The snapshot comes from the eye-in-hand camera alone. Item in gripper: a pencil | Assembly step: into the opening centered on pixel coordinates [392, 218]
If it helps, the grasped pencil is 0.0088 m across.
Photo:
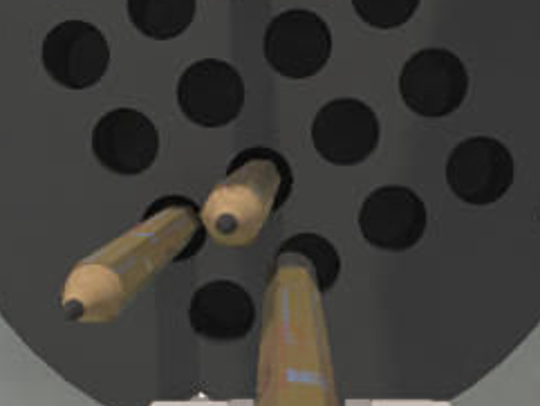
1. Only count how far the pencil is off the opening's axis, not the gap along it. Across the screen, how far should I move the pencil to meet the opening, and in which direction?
21.0 mm to the right
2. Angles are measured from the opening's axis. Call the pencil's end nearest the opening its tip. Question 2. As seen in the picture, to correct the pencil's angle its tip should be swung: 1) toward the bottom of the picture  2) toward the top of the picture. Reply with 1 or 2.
1
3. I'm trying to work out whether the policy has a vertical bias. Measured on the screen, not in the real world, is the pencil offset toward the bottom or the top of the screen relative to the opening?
Bottom
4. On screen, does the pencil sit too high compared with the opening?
No
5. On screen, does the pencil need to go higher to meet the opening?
Yes
